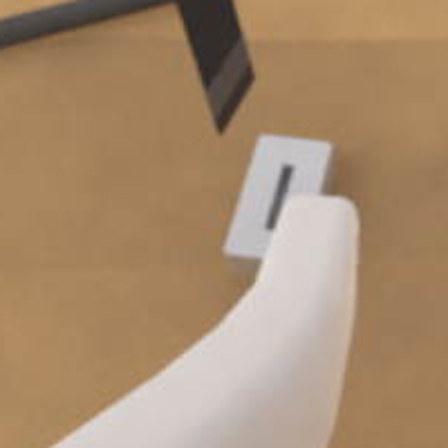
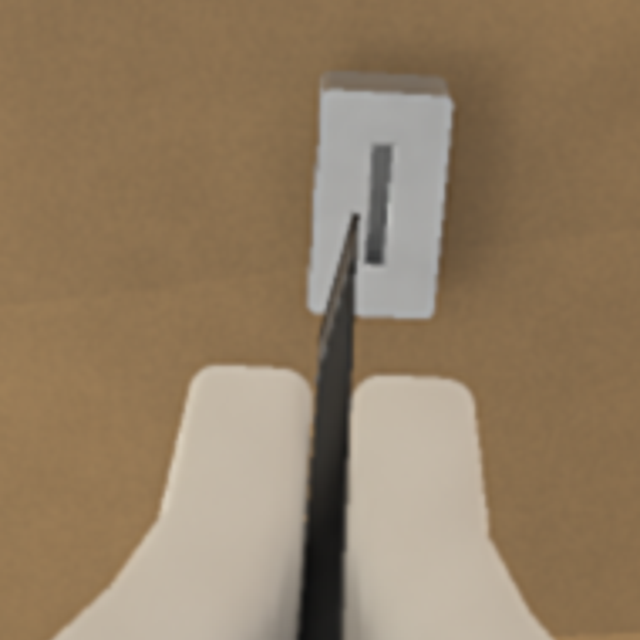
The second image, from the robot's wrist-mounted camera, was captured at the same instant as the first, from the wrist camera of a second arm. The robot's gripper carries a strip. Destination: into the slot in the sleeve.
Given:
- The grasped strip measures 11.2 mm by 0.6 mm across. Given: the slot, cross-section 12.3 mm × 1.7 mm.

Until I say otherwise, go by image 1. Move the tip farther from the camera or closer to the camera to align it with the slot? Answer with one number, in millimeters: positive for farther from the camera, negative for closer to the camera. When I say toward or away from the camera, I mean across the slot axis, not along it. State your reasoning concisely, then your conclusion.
Image 1: tip at (237, 105), slot at (279, 195)
Image 2: tip at (339, 273), slot at (379, 207)
Let g be the gap along the axis, d the offset away from image 1's camera, and s the offset to the right in image 1
s ≈ -3.4 mm
In image 1 it looks 14.1 mm out along the axis: 0.56 g + 0.83 d + 0.02 s = 14.1
In image 2 it looks 5.1 mm out along the axis: 0.36 g - 0.91 d - 0.21 s = 5.1
Solving: g = 20.5 mm, d = 3.3 mm
Answer: -3.3
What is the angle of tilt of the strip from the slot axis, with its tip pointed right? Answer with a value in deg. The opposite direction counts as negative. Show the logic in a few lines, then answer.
Tip at (237, 105)
10 mm back along its center line: (223, 60)
If it were straight, that would be at (226, 61)
The difference has a component of 3.0 px left
At about 7.36 px/mm, that's 3.0 / 7.36 = 0.4 mm
Its rear end leans asin(0.4 / 10) = 2° that way, so its tip points right
Answer: 2
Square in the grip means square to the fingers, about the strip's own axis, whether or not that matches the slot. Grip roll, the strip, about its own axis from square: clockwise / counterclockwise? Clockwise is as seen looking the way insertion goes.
clockwise
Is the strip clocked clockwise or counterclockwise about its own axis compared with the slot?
clockwise
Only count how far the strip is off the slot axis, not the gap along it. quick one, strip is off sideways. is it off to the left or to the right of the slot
to the left
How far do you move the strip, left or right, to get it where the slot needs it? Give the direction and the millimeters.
3.4 mm right
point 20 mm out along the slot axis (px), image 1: (264, 119)
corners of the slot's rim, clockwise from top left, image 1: (283, 163), (293, 165), (275, 229), (265, 228)
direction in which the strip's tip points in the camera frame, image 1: [0.04, 0.65, 0.76]
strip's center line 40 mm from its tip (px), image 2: (324, 527)
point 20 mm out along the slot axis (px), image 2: (389, 292)
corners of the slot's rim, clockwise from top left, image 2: (375, 146), (393, 147), (383, 266), (365, 265)
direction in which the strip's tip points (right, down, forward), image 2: [0.02, -0.32, 0.95]
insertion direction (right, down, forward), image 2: [-0.02, -0.32, 0.95]
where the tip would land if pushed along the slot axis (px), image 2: (334, 188)
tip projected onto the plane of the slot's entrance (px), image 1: (255, 184)
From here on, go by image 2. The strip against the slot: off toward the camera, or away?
toward the camera
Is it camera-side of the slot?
Yes.
